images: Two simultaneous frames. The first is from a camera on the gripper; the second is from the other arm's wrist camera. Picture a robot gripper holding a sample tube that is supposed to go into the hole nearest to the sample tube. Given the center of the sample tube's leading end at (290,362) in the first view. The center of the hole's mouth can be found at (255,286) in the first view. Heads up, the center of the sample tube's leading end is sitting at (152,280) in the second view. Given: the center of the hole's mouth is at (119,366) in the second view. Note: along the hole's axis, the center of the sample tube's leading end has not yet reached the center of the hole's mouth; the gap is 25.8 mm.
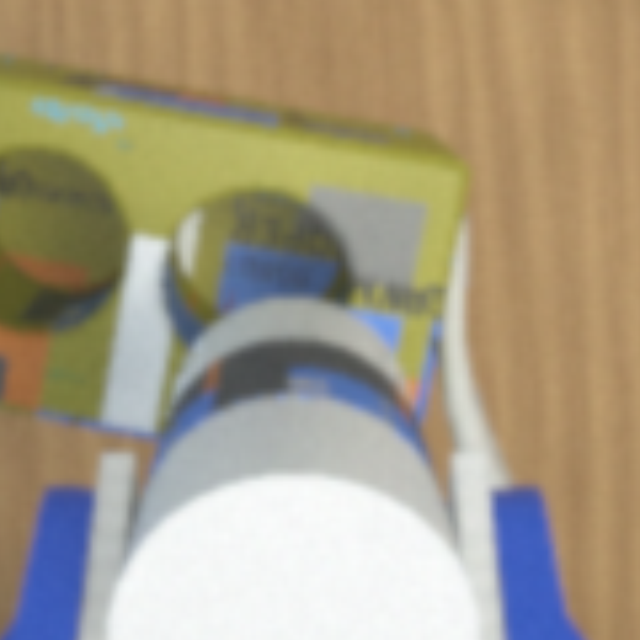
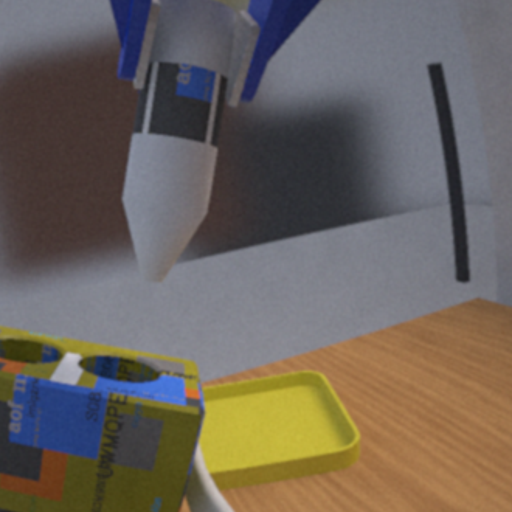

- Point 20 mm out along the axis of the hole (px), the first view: (251,320)
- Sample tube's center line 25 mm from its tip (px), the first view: (291,428)
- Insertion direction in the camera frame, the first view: [0.01, 0.00, 1.00]
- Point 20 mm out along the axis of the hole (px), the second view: (131,296)
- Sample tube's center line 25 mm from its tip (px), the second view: (167,186)
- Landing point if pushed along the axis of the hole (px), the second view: (135,372)
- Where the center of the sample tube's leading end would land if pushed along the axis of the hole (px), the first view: (290,313)
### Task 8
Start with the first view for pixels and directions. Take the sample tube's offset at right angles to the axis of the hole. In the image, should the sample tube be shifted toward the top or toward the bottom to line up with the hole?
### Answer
Toward the top
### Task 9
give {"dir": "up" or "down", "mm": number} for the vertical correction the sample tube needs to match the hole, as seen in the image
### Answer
{"dir": "up", "mm": 3.3}
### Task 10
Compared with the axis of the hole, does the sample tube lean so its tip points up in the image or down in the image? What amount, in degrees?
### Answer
0°
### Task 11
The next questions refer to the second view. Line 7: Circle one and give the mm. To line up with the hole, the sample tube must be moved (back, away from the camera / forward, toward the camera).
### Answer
Back, away from the camera, 2.6 mm
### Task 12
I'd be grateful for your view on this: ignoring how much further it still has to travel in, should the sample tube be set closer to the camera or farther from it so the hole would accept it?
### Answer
farther
